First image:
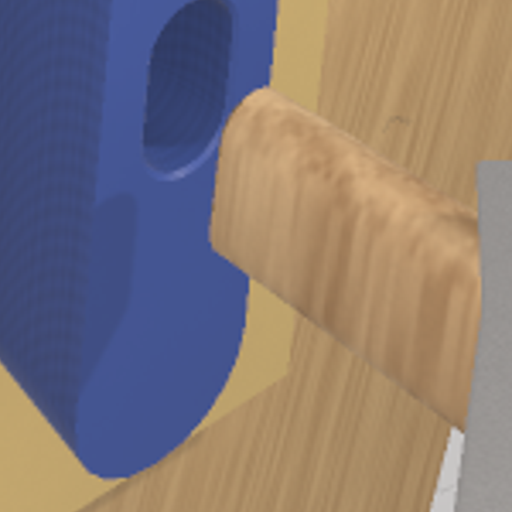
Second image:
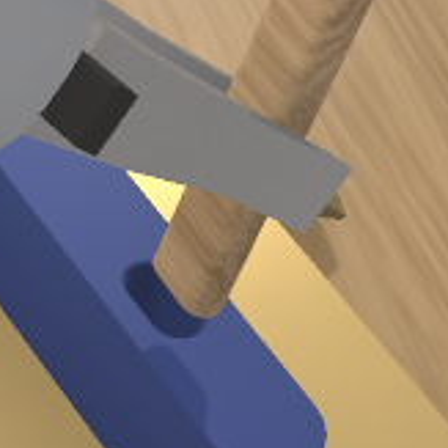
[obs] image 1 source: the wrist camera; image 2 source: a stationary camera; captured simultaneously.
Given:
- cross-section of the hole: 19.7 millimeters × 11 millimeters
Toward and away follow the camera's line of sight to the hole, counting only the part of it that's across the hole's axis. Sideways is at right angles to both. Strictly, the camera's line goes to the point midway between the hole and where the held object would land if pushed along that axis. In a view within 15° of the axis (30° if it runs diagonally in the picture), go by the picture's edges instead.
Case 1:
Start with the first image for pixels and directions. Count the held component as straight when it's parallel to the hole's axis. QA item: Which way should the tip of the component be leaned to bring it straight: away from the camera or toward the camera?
The tip should be leaned 5.9° away from the camera.

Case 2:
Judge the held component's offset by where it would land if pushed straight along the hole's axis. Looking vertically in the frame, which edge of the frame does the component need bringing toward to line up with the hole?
The top edge

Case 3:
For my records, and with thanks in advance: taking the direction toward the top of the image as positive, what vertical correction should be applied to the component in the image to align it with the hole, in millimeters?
+2.9 mm

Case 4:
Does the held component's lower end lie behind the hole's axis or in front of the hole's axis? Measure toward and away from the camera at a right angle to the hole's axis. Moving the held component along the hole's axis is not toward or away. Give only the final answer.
behind

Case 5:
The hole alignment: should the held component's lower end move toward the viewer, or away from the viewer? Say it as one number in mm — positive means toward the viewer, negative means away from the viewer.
3.1

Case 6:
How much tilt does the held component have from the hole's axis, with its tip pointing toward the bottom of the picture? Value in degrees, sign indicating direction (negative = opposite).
4.5

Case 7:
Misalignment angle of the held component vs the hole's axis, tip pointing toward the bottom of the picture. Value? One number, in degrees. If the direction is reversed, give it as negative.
4.5
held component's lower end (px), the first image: (239, 165)
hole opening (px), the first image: (191, 87)
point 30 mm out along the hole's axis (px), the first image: (390, 246)
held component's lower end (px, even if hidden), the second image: (186, 286)
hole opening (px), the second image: (165, 298)
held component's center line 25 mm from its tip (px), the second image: (227, 199)
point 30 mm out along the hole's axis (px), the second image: (194, 199)
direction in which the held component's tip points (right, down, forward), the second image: [-0.15, 0.65, 0.75]
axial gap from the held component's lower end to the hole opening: 8.6 mm
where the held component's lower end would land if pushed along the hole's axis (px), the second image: (178, 314)
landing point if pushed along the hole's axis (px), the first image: (189, 123)
